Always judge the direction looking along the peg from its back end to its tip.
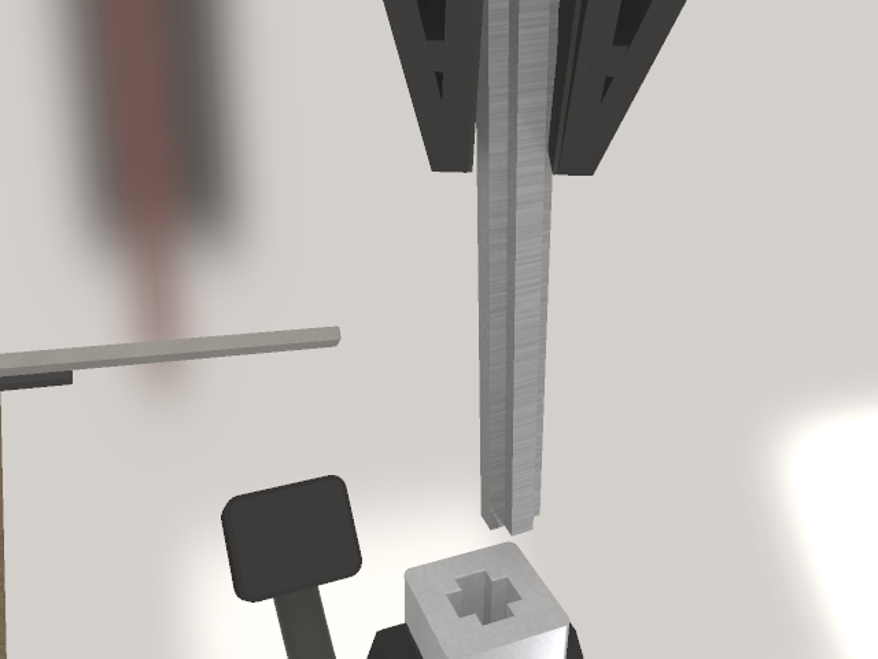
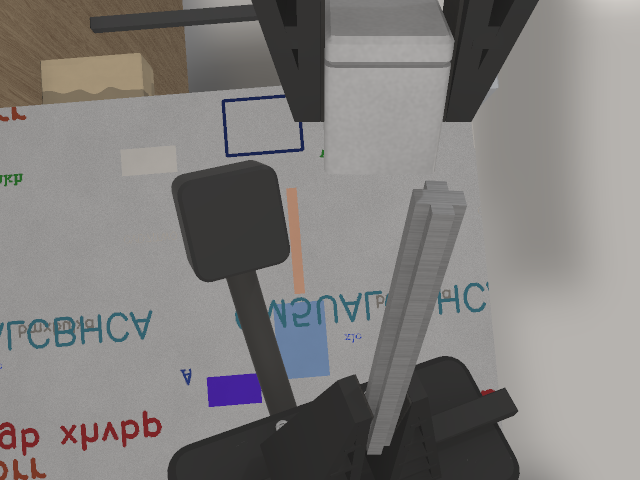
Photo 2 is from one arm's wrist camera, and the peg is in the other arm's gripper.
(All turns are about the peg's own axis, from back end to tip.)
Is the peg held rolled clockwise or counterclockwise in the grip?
Counterclockwise
